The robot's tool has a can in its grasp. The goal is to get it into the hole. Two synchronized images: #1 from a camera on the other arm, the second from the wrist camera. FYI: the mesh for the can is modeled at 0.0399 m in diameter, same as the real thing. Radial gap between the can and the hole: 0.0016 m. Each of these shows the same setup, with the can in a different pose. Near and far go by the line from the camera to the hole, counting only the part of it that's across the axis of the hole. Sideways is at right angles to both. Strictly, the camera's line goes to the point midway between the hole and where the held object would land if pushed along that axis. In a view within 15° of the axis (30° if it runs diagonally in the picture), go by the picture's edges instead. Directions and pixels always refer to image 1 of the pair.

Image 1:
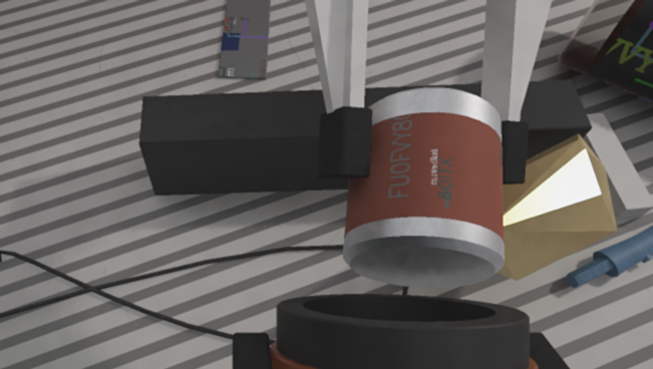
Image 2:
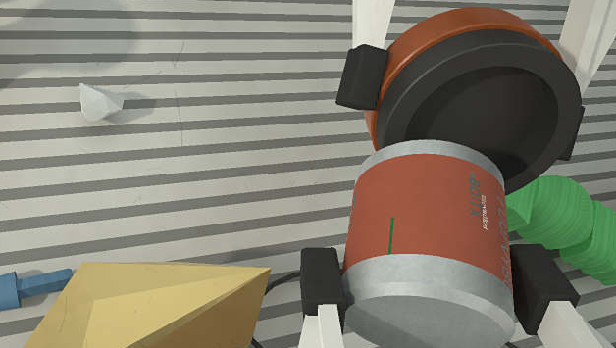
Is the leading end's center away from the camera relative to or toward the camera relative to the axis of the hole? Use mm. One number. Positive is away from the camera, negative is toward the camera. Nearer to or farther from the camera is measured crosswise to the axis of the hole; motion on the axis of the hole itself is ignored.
18

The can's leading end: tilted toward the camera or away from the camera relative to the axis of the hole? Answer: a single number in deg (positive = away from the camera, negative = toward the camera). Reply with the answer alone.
-21
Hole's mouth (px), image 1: (393, 306)
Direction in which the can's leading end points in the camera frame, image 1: [-0.15, 0.94, -0.31]

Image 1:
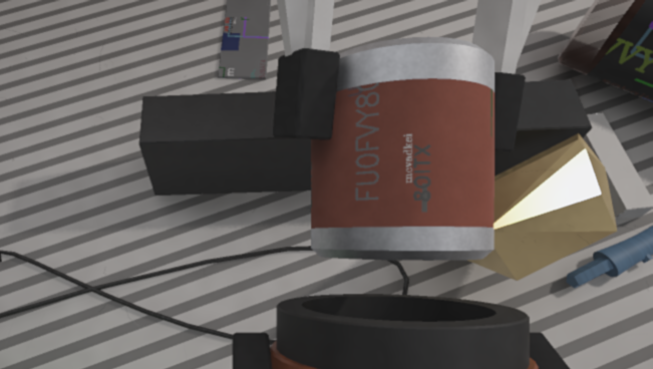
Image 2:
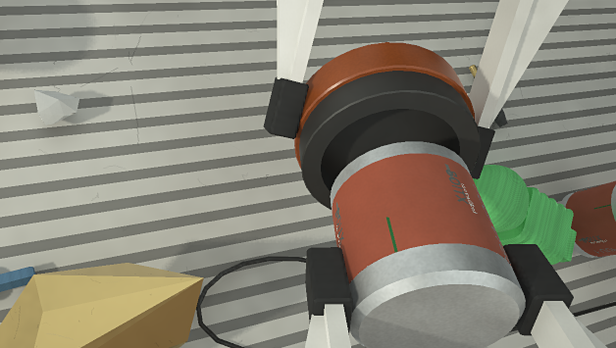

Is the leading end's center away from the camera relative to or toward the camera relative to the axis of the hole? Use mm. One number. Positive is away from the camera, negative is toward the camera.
-1

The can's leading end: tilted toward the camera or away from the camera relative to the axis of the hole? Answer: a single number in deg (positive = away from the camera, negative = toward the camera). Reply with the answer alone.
0
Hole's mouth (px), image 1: (393, 306)
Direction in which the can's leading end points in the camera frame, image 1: [0.00, 1.00, 0.01]

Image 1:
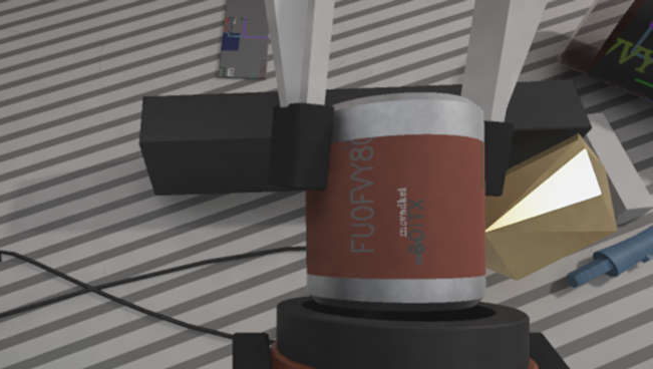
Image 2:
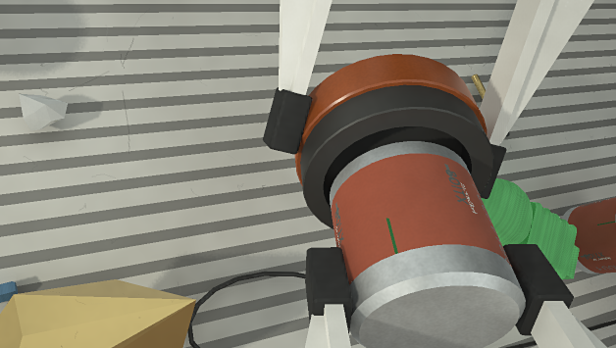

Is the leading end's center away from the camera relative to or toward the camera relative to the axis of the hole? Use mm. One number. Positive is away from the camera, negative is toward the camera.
1

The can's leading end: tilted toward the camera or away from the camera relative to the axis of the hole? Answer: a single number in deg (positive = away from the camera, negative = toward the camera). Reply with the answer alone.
0
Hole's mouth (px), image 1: (393, 306)
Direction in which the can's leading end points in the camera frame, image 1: [0.01, 1.00, 0.00]

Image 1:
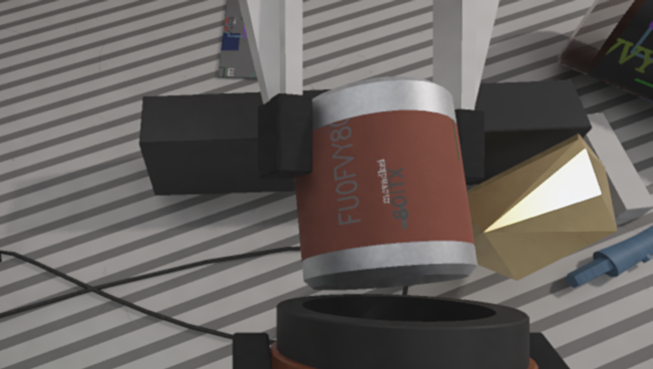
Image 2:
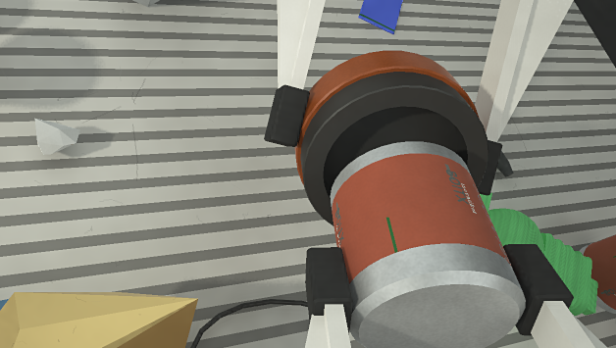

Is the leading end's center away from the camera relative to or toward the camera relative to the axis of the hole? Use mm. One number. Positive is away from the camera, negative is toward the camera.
2

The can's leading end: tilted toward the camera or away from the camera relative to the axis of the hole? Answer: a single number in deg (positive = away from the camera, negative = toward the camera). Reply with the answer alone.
-9
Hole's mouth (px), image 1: (393, 306)
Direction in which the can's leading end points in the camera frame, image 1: [0.06, 0.98, -0.17]

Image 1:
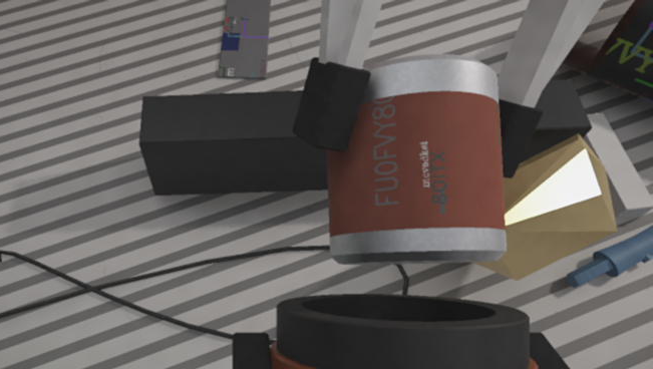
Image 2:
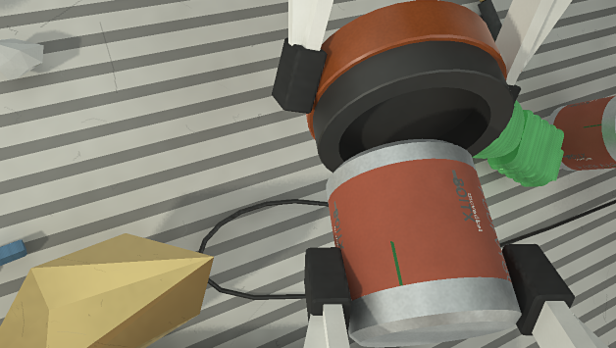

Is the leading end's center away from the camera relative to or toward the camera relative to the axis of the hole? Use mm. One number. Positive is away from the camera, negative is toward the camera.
6

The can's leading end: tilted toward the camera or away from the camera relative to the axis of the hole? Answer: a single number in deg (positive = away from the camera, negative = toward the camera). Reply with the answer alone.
-4
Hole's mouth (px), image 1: (393, 306)
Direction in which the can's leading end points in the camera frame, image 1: [0.02, 1.00, -0.07]

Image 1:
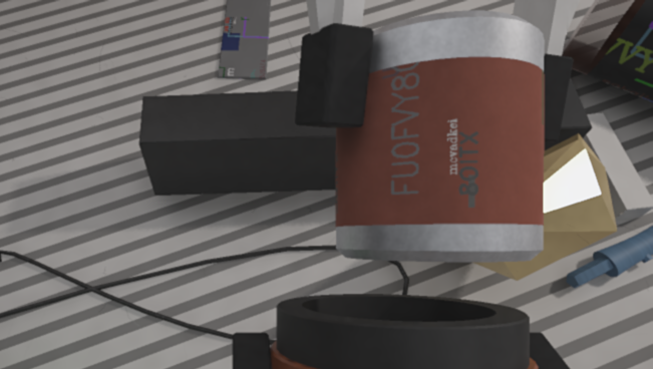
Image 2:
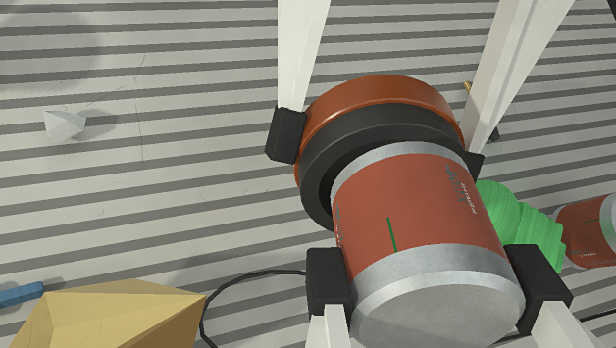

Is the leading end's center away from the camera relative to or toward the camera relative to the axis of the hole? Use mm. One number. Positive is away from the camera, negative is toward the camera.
-10

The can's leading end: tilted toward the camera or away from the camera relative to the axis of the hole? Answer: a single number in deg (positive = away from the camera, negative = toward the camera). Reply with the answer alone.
0
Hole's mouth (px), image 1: (393, 306)
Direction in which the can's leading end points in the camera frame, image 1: [0.00, 1.00, 0.00]
